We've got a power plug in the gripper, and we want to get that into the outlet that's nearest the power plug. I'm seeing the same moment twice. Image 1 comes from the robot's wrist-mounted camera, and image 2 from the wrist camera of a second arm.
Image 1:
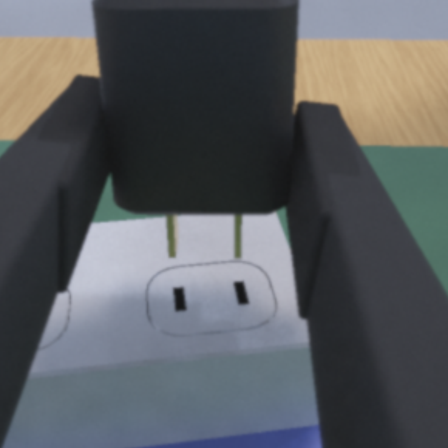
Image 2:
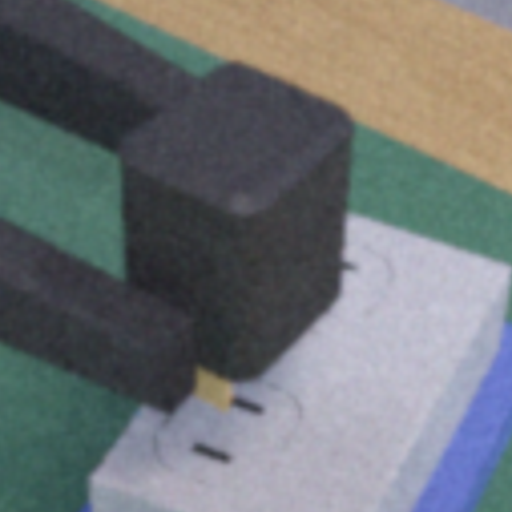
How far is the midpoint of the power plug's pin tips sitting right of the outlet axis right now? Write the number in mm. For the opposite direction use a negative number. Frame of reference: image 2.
0.9

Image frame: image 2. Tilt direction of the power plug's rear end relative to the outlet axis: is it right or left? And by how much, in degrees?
0°

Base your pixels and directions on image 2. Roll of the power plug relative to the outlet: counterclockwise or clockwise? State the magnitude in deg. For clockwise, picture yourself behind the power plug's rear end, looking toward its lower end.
9° clockwise

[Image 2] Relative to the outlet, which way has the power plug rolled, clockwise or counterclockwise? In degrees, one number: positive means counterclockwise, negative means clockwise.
-9

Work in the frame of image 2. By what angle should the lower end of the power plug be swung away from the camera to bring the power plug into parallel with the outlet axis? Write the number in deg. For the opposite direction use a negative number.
0
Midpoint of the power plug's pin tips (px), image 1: x=205, y=249
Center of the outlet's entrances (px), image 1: x=210, y=295
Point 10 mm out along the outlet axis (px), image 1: x=209, y=257
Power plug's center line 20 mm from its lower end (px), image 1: x=203, y=161
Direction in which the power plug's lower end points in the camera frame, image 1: [0.02, 0.88, 0.47]
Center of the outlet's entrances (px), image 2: x=228, y=428
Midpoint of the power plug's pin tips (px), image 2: x=234, y=381
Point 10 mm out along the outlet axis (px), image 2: x=229, y=388
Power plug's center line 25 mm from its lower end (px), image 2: x=236, y=271
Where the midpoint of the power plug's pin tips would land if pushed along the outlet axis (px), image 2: x=233, y=427
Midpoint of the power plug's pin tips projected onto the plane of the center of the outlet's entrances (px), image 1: x=207, y=293
